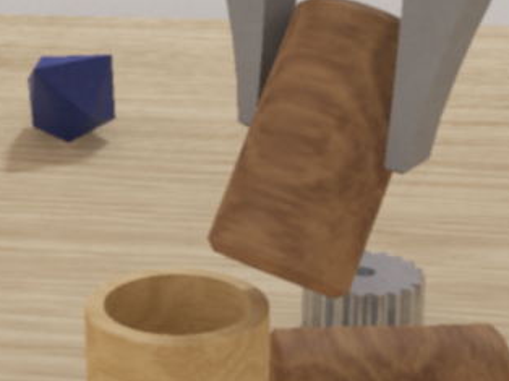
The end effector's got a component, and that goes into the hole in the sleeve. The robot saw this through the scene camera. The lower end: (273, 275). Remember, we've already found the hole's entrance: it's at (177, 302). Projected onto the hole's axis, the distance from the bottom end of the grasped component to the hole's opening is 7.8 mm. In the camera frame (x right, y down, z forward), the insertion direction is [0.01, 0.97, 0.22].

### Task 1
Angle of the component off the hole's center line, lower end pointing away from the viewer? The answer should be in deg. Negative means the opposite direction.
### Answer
-23

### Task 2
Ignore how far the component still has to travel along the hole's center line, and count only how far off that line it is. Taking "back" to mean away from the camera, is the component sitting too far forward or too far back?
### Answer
too far forward

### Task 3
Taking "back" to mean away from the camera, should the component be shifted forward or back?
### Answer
back

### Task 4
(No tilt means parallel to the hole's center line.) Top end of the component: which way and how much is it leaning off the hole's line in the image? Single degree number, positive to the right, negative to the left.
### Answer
21°

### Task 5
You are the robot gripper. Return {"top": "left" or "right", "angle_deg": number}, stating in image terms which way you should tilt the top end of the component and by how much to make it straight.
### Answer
{"top": "left", "angle_deg": 21}
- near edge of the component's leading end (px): (286, 278)
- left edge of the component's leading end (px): (212, 250)
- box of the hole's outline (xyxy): [103, 274, 251, 335]
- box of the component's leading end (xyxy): [213, 250, 335, 299]
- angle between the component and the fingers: 31°
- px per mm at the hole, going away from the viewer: 2.0
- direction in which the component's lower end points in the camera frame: [-0.37, 0.92, -0.14]
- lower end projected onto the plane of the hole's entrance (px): (273, 311)
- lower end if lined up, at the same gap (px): (177, 267)
